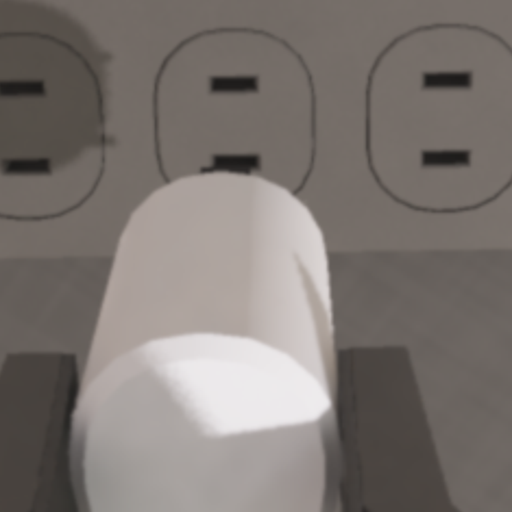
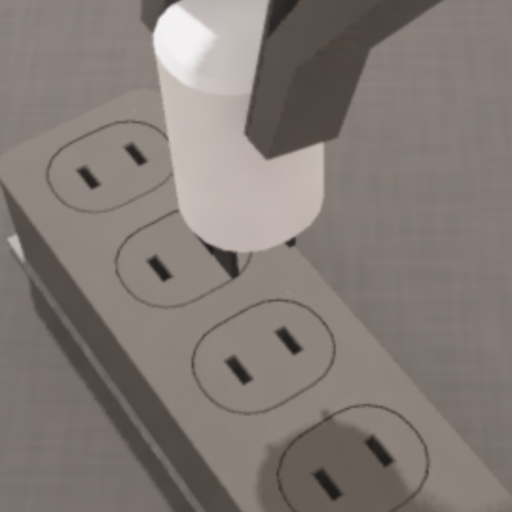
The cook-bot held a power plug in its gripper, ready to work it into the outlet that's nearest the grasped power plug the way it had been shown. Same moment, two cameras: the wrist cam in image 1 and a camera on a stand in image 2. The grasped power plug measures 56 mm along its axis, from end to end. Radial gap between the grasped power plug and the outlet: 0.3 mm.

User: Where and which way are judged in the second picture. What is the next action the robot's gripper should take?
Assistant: It's lined up and straight, so guide it straight in.
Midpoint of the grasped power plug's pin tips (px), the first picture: (227, 216)
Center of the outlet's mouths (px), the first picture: (234, 124)
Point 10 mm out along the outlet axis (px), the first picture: (232, 146)
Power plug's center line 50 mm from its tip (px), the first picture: (208, 432)
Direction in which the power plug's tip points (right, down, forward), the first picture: [0.00, -0.25, 0.97]
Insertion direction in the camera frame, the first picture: [0.00, -0.25, 0.97]
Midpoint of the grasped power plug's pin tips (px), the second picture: (255, 252)
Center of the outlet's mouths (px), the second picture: (263, 355)
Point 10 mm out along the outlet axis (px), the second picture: (261, 328)
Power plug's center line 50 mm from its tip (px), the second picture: (240, 59)
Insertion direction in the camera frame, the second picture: [-0.02, 0.59, 0.81]
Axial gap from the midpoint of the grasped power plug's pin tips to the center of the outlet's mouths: 3.6 cm
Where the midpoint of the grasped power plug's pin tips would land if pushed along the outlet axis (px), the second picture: (263, 354)
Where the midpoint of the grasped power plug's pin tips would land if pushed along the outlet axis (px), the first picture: (235, 123)
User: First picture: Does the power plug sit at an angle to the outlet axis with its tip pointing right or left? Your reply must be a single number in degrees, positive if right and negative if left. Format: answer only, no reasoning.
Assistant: 0
